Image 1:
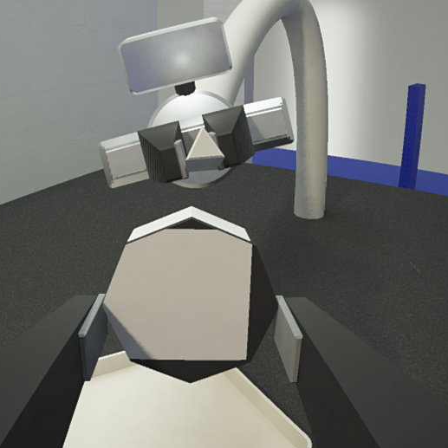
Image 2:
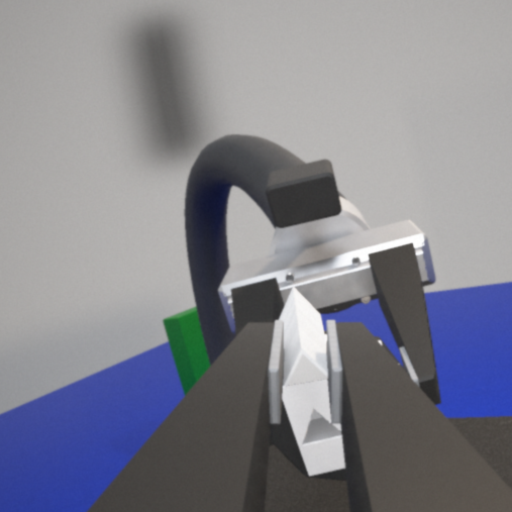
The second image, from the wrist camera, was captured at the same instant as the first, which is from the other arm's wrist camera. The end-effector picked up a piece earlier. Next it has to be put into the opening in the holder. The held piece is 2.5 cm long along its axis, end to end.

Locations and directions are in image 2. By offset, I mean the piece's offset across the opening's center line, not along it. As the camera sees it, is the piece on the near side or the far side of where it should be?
the near side
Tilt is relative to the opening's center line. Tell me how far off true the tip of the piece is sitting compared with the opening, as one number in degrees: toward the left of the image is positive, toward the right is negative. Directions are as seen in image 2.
4.6°
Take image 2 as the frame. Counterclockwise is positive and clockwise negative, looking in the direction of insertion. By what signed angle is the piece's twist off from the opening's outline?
-5.9°
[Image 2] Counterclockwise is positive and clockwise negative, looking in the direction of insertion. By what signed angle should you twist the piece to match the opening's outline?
+5.9°
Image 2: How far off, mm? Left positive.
5 mm
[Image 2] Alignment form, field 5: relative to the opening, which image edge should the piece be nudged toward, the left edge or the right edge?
Right edge
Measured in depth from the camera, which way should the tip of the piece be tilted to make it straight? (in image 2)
Away from the camera
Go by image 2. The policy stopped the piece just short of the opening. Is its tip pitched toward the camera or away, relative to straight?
Its tip is pitched toward the camera.
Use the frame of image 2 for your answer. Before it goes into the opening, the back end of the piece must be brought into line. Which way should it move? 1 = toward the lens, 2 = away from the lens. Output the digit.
1
